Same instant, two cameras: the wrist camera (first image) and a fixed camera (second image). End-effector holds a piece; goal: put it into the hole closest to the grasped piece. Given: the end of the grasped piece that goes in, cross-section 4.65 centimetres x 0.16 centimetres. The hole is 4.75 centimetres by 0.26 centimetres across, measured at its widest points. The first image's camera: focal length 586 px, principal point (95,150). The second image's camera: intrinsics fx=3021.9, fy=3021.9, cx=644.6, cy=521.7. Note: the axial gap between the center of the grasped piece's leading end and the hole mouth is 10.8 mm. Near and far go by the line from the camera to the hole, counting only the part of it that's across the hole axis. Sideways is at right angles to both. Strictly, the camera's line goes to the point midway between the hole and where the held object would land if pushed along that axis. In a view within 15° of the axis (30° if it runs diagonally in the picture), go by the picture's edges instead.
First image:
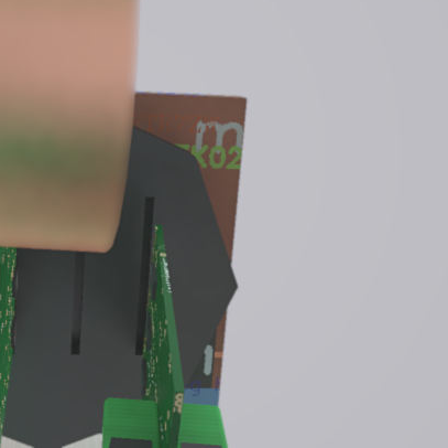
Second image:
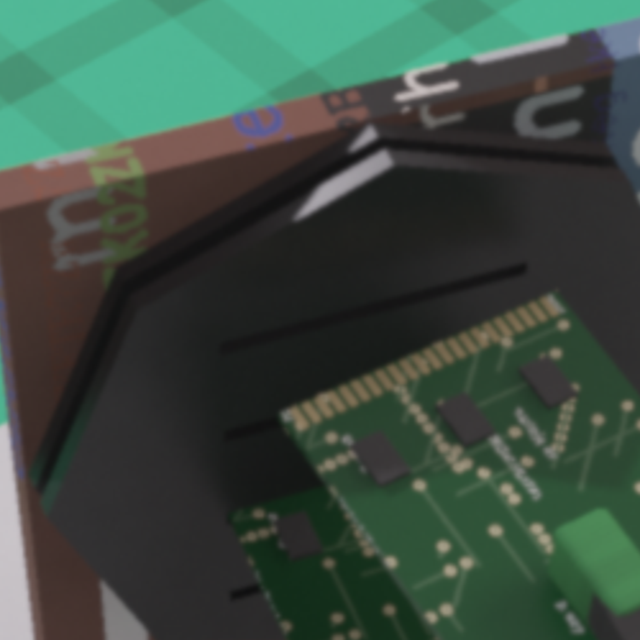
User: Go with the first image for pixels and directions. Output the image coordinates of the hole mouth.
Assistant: (144,278)
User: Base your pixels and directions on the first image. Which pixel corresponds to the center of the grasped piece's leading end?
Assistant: (150,302)
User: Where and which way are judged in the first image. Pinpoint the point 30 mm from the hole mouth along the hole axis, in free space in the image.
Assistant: (164,328)
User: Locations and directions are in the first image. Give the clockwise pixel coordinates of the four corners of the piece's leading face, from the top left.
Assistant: (155,225), (161,226), (146,371), (141,371)
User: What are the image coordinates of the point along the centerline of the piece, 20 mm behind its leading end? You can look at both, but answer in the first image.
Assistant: (154,352)
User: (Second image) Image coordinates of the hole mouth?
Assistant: (376,307)
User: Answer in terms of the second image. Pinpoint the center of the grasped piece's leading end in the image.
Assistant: (419,353)
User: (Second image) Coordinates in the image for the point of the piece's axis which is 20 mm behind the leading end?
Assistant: (495,452)
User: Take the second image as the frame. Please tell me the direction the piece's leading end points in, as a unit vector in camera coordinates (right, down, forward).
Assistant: [-0.56, -0.72, 0.41]
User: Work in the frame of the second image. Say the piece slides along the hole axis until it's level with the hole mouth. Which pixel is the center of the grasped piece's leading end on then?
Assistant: (392,302)
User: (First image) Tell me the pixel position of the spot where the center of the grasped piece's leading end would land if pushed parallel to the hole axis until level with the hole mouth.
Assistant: (144,286)
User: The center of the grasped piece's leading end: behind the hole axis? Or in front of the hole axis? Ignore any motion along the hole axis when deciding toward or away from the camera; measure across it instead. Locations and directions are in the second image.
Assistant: Behind
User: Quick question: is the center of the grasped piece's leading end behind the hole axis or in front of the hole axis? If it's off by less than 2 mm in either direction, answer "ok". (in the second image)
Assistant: ok
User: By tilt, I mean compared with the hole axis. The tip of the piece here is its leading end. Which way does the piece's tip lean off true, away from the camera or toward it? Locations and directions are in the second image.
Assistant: Toward
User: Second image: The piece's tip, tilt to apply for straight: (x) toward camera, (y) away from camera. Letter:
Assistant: y
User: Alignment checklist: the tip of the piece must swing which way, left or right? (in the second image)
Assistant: right
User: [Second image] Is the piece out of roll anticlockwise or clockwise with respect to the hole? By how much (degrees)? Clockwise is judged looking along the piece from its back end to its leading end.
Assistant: 0°
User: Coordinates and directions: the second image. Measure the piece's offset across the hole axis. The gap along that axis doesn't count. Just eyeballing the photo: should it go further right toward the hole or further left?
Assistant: It should go further left.
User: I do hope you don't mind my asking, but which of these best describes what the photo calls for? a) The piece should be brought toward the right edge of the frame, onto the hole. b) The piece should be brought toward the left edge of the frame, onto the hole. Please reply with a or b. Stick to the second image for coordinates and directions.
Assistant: b
